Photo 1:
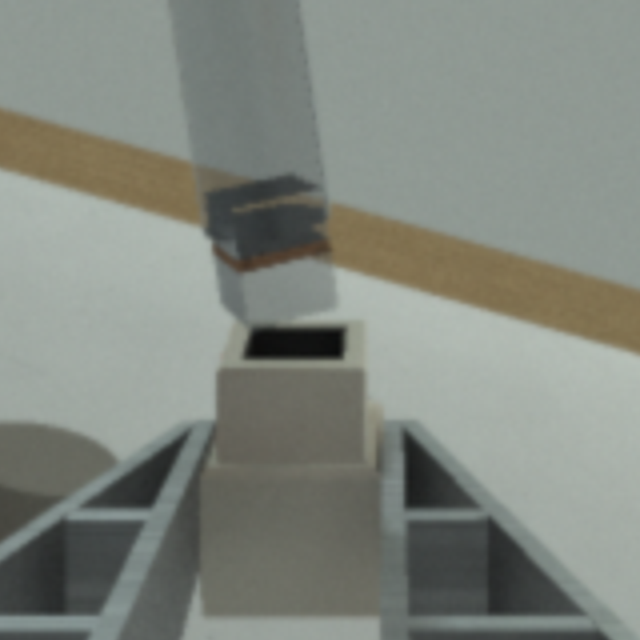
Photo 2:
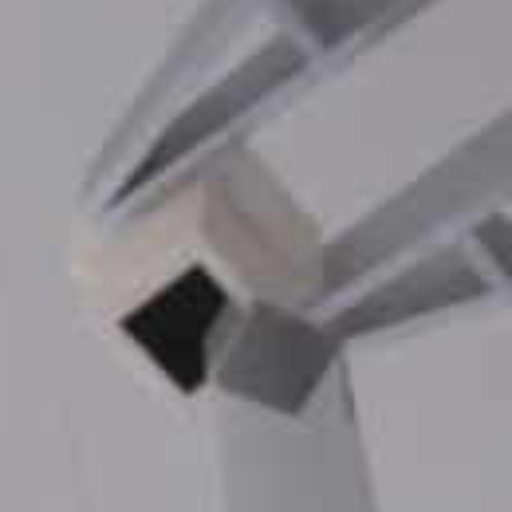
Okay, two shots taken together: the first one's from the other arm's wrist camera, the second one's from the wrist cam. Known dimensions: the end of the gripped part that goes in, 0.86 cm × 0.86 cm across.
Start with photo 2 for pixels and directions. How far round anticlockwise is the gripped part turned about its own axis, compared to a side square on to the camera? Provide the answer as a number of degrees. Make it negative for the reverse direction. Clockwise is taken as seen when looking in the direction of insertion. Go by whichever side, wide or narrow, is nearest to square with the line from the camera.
-35
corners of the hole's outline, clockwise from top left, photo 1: x=251, y=326, x=347, y=326, x=344, y=360, x=240, y=360
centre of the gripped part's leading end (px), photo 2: x=269, y=319
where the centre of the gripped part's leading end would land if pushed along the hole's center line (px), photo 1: x=280, y=373
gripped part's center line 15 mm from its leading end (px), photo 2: x=285, y=424
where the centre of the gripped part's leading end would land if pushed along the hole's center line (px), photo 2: x=269, y=285
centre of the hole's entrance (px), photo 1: x=296, y=342
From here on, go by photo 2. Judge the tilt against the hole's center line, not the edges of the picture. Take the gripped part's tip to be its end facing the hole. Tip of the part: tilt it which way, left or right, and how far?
5° to the right
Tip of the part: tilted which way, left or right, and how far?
5° to the left
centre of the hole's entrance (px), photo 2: x=192, y=330
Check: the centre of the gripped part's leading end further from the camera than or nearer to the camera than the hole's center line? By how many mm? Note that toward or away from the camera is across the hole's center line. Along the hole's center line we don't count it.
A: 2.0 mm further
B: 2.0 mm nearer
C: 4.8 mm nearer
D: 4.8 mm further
C
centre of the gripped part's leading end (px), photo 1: x=279, y=308
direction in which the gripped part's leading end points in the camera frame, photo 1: [0.13, 0.99, 0.10]
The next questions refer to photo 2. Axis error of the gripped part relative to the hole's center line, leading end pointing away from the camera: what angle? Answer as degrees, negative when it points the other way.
-6
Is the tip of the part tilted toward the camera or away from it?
toward
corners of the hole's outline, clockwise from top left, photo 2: x=116, y=323, x=198, y=260, x=268, y=338, x=187, y=397
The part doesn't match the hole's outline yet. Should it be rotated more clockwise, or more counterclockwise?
It should be rotated more clockwise.
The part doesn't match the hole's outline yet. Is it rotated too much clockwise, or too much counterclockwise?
It's rotated too much counterclockwise.
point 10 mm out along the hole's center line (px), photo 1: x=295, y=243
